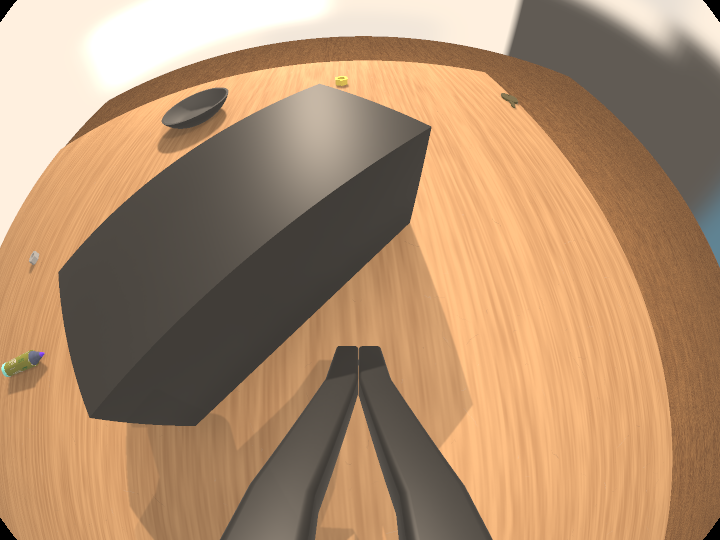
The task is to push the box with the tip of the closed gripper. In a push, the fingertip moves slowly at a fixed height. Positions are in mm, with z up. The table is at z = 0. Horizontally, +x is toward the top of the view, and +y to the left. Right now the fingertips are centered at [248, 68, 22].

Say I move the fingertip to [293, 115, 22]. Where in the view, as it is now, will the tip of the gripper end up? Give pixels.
[272, 269]

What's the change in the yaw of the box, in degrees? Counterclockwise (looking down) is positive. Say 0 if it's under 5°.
0

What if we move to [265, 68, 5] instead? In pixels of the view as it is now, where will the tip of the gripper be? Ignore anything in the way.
[358, 330]
